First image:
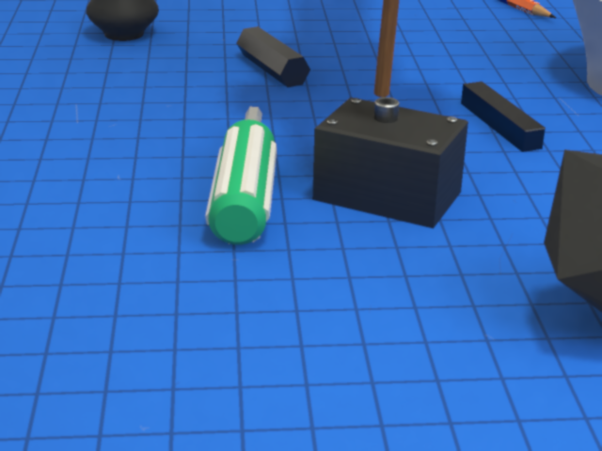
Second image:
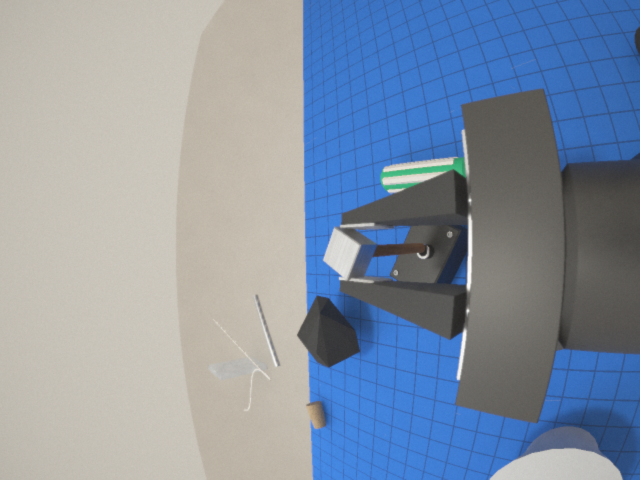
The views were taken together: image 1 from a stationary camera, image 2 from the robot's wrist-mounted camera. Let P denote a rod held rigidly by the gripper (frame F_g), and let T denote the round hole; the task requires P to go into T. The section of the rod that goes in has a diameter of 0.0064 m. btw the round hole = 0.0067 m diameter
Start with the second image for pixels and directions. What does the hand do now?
Tilt the rod's tail end 2.3° toward the top of the picture, pivoting on its tip. Move the rod 3 mm toward the bottom of the picture. Then push it straight in.
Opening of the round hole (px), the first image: (387, 101)
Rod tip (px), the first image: (381, 94)
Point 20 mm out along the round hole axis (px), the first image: (389, 55)
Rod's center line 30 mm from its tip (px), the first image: (388, 25)
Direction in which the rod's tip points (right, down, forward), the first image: [-0.06, 0.86, 0.50]
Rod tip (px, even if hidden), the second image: (421, 247)
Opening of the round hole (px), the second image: (422, 251)
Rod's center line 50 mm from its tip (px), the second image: (375, 250)
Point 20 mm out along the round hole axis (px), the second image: (407, 251)
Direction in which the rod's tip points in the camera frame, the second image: [0.76, -0.03, 0.65]
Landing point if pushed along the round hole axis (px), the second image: (423, 247)
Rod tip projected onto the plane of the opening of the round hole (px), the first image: (380, 101)
